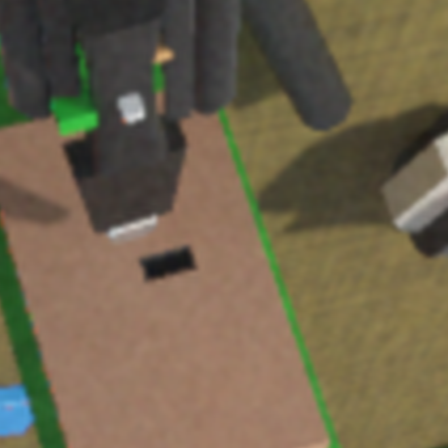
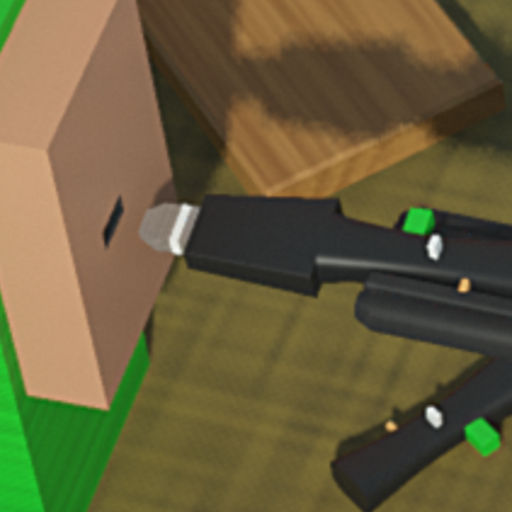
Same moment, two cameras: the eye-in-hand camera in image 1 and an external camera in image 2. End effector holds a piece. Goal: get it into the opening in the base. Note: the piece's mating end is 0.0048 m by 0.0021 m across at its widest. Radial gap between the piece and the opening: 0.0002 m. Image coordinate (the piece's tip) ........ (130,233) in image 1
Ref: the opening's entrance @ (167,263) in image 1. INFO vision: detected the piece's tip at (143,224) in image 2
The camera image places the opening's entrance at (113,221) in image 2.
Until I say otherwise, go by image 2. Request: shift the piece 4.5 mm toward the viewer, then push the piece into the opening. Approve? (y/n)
No. Tilt the piece's rear end 2° toward the bottom of the picture, pivoting on its tip. Turn it 3° clockwise, as seen from its rear end. Then make that move, and slide it straight in.

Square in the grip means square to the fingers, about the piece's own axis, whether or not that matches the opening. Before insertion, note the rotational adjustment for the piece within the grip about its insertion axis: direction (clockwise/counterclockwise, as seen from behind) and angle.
Clockwise, 16°

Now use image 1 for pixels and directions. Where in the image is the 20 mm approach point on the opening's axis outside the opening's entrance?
(167,173)

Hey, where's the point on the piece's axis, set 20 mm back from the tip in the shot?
(125,149)

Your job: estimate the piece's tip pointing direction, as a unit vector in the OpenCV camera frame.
[-0.09, 0.26, 0.96]

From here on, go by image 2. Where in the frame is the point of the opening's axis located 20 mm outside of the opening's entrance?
(292,253)

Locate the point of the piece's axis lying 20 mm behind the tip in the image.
(320,247)

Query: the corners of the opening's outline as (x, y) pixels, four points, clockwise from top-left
(119,196), (123,211), (106,247), (103,232)

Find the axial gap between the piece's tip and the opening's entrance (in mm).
1.9

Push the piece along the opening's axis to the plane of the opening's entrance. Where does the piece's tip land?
(127,221)

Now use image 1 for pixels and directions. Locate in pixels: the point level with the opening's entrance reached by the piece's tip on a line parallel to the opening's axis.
(131,241)

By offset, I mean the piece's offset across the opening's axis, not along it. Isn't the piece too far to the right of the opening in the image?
No

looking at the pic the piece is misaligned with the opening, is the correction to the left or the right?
to the right
